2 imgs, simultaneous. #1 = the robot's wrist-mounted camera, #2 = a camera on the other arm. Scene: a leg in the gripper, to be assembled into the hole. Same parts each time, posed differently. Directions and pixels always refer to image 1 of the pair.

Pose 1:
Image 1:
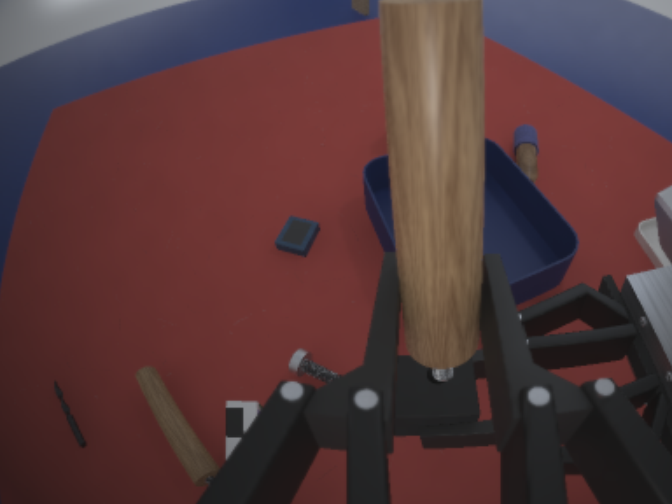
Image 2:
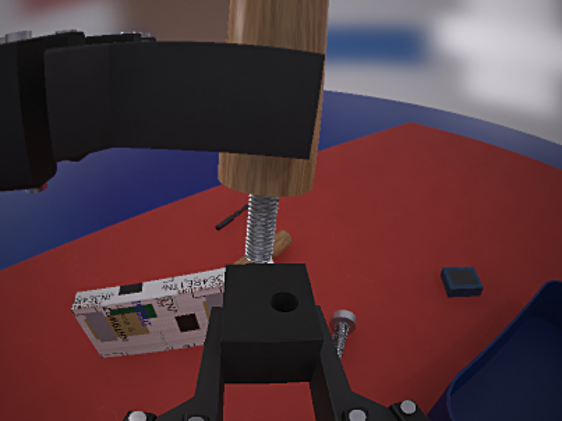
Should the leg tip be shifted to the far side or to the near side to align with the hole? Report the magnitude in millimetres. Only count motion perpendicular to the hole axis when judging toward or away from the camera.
8.9 mm to the far side
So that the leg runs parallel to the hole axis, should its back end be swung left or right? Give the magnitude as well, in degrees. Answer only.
5° right

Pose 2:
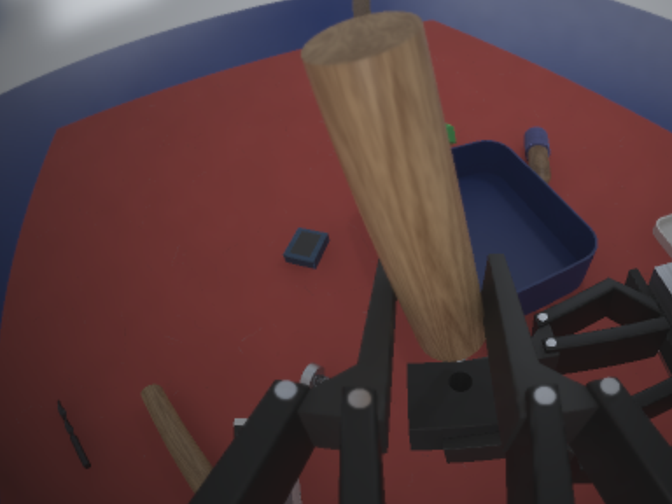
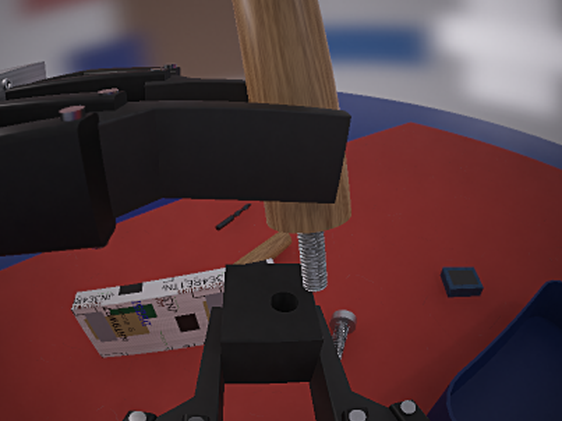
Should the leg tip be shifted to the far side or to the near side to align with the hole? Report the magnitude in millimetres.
9.1 mm to the near side
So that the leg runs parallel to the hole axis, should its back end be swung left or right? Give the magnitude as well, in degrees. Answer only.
9° right

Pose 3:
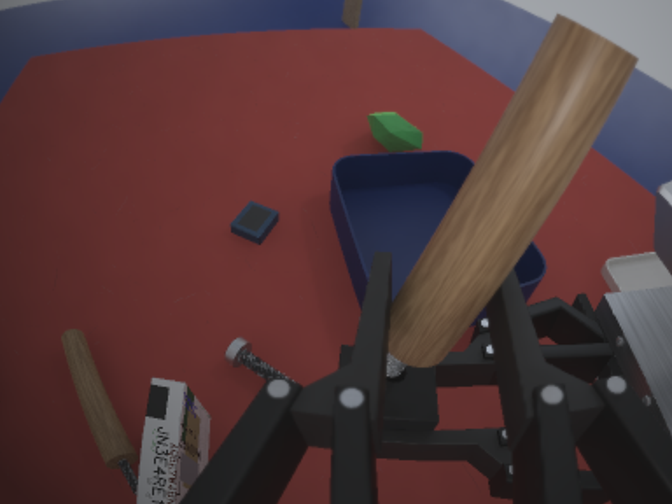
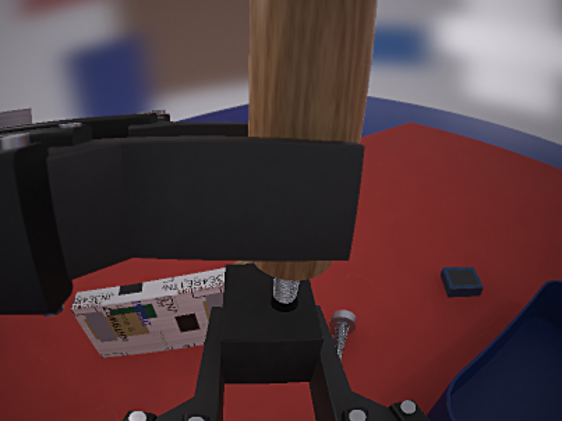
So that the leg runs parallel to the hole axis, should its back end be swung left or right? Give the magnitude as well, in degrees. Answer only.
11° left
